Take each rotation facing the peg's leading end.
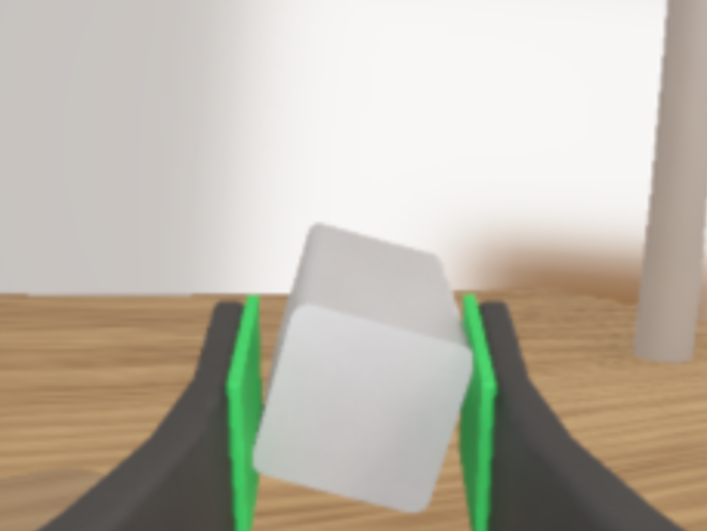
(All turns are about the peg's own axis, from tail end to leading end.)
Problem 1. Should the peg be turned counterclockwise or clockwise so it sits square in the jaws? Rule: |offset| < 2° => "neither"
Clockwise
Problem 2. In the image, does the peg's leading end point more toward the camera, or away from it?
Away
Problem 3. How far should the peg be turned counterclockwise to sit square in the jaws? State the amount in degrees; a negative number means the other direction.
-16
